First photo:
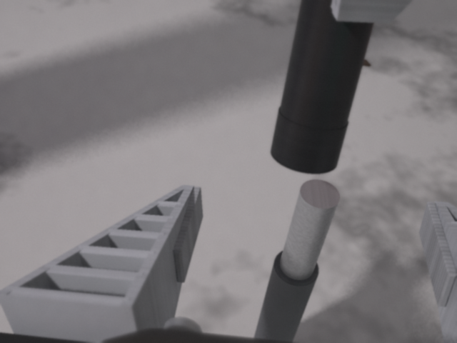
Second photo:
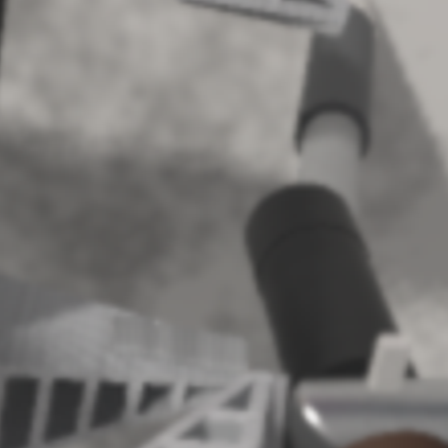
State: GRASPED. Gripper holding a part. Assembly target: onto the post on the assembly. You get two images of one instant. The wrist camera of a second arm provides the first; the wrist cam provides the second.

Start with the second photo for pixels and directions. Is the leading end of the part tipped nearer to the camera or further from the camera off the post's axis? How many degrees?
nearer, 3°
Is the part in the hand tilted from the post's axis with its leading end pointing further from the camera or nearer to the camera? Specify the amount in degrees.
nearer, 3°
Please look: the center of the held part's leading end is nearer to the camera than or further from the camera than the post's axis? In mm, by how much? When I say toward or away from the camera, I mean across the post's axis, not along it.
nearer, 7 mm
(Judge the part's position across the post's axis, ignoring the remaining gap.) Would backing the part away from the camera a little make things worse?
No
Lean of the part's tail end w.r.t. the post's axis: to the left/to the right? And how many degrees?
right, 15°
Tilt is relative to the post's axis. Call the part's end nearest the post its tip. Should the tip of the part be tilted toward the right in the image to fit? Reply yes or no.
yes
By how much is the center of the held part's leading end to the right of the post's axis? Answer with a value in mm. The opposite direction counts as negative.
-3
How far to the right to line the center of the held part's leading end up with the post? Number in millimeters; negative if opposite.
+3
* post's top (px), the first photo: [320, 193]
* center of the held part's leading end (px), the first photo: [303, 158]
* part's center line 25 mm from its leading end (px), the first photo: [331, 37]
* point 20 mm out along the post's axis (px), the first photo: [341, 125]
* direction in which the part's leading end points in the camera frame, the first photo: [-0.13, 0.87, 0.47]
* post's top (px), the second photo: [323, 227]
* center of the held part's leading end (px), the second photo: [298, 229]
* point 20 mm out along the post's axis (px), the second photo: [314, 308]
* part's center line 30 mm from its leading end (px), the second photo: [352, 389]
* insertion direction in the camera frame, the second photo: [0.14, -0.58, 0.80]
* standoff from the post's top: 13 mm
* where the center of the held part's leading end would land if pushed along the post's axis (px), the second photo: [305, 180]
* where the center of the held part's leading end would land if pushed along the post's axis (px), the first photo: [291, 202]
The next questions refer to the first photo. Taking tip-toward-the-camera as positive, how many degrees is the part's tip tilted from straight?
15 degrees
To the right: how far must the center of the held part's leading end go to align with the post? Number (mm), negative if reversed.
+6
